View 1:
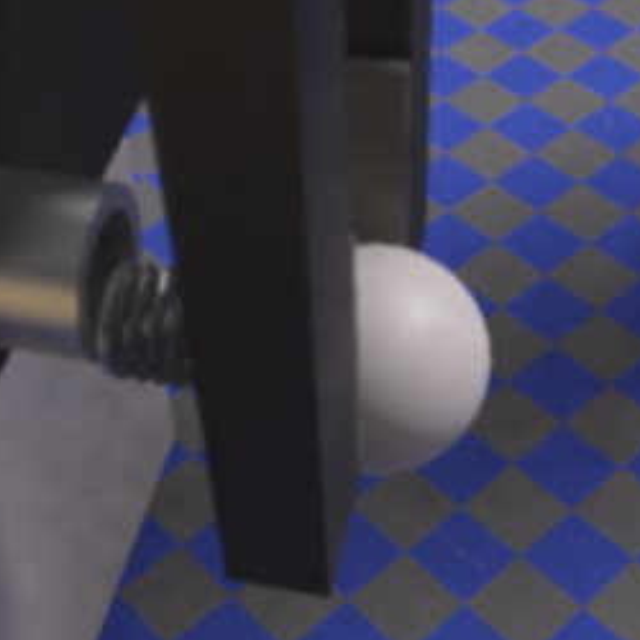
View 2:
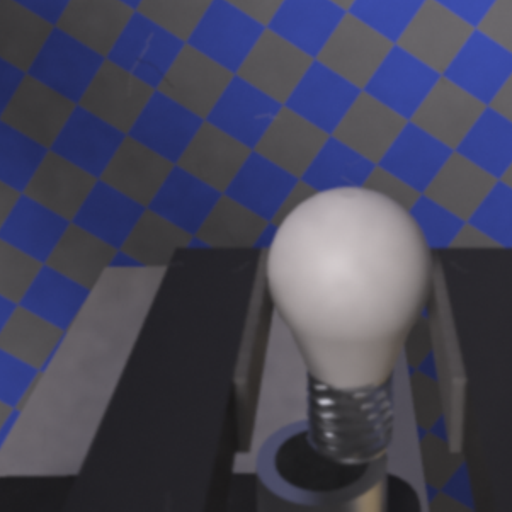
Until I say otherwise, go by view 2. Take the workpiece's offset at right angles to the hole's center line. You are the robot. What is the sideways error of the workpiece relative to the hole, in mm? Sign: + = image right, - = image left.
+4.5 mm

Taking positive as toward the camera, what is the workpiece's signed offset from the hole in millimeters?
-2.2 mm

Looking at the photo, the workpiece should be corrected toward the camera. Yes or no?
Yes

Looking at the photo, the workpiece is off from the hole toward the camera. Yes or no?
No
